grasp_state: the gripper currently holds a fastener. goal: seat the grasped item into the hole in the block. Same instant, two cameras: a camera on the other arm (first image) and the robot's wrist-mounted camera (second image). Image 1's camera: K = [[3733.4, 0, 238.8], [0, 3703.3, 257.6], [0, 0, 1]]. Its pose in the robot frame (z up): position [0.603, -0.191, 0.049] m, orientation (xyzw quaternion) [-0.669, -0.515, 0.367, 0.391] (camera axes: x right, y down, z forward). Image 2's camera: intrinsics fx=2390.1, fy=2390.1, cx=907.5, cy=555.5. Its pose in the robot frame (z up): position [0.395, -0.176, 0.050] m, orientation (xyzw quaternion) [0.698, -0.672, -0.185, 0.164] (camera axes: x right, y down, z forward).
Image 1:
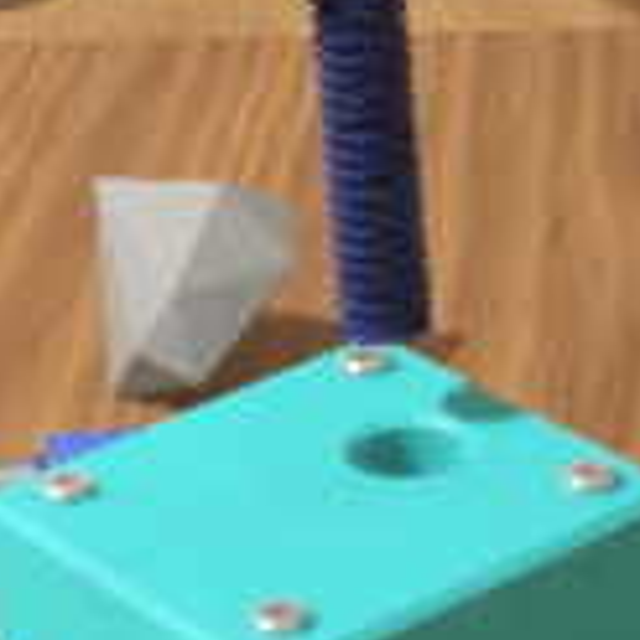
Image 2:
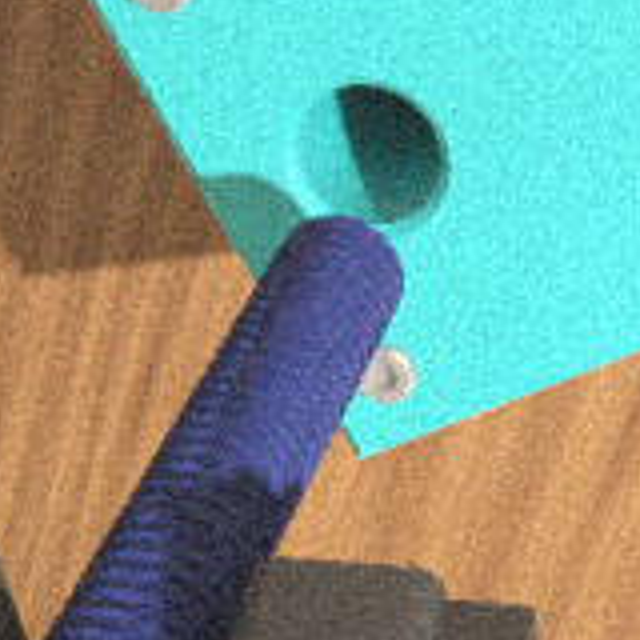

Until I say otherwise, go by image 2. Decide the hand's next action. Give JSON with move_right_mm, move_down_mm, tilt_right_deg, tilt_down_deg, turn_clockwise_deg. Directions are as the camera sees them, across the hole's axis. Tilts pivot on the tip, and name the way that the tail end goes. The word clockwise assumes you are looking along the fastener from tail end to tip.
{"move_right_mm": -0.2, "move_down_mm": -4.0, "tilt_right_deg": 1, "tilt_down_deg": -6, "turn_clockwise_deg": 0}
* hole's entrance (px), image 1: (409, 446)
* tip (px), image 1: (386, 330)
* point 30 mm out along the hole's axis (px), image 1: (383, 107)
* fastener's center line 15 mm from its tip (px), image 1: (371, 155)
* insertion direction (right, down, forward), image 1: [0.09, 0.90, 0.43]
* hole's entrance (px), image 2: (366, 159)
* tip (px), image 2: (343, 269)
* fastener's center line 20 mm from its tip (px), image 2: (251, 437)
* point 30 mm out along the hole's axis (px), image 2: (231, 347)
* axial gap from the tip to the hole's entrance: 9 mm
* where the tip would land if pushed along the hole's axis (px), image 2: (376, 218)
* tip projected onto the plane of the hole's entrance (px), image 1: (393, 425)
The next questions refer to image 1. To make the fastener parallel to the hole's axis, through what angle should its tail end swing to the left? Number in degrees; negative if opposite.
0
